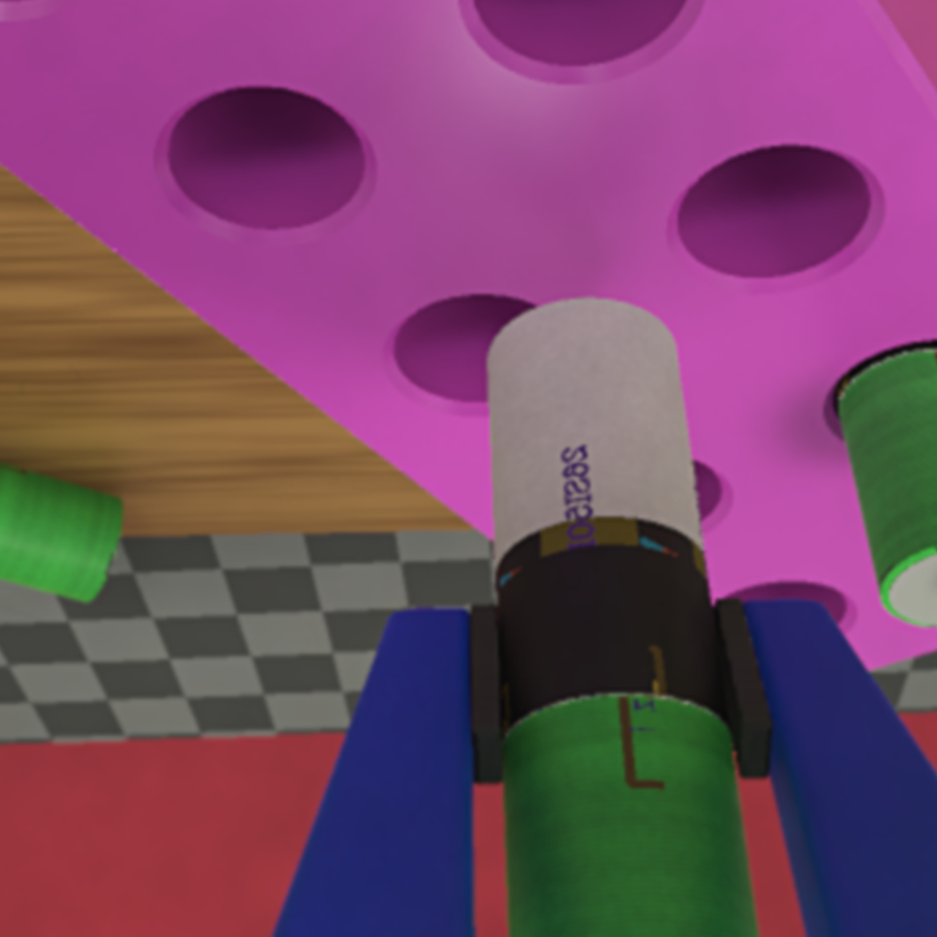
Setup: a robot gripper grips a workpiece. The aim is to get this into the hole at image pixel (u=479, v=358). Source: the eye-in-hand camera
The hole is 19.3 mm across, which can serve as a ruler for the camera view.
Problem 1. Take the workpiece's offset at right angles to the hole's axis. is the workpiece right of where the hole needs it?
yes

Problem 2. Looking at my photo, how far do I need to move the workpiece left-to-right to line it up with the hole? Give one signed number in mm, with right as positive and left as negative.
-10.5 mm

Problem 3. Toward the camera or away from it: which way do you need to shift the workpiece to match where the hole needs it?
Away
